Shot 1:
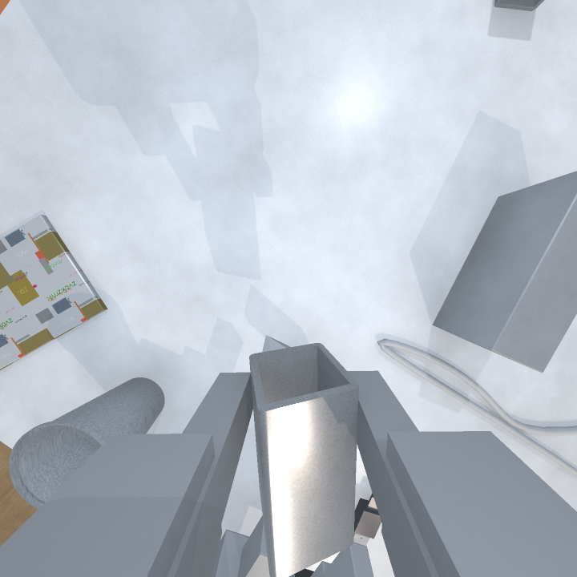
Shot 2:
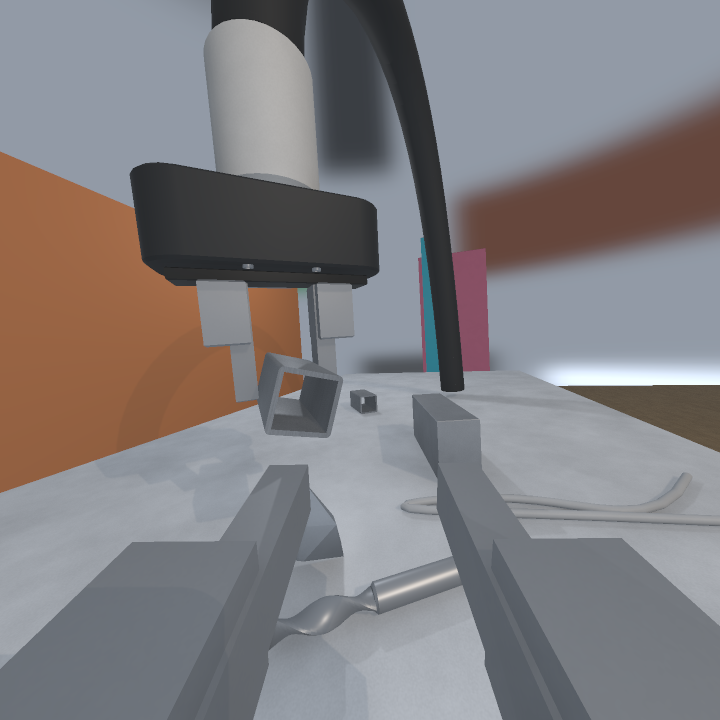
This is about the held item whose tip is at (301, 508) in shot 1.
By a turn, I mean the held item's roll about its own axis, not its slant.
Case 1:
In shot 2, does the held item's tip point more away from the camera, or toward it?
toward
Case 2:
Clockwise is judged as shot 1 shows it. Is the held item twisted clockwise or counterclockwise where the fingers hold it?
counterclockwise
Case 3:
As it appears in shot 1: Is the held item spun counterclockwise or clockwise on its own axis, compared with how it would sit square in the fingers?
counterclockwise
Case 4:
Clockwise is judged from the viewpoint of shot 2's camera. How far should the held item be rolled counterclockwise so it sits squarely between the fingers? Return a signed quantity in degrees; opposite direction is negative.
17
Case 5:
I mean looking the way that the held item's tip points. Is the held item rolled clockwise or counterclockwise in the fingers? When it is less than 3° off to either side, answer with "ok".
counterclockwise
